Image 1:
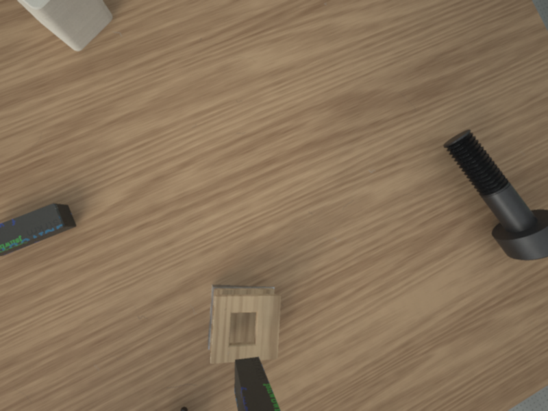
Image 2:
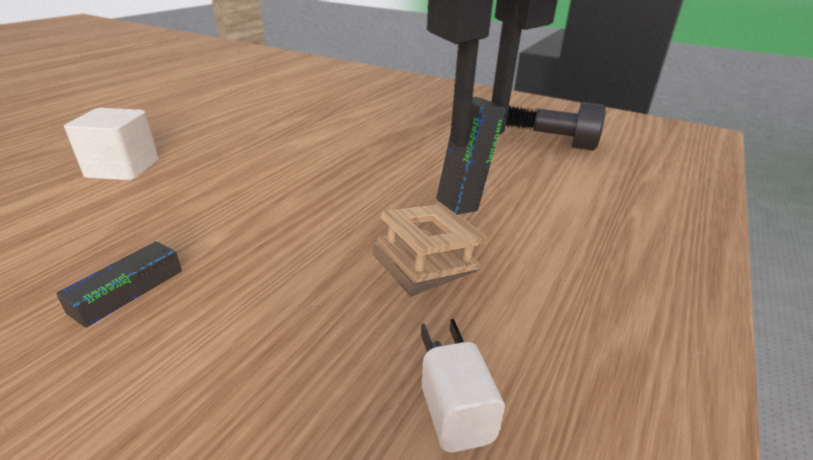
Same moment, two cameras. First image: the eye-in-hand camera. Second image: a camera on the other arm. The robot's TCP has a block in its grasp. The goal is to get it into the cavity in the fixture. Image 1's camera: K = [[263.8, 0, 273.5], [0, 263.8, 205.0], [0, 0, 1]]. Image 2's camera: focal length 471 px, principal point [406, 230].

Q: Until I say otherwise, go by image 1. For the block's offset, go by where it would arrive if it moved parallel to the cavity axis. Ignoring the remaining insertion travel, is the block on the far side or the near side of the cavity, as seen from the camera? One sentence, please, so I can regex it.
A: It is on the far side.

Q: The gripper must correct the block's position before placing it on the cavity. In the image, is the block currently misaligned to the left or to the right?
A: To the left

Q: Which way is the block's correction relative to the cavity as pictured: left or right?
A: Right

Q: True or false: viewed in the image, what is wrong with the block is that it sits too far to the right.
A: False
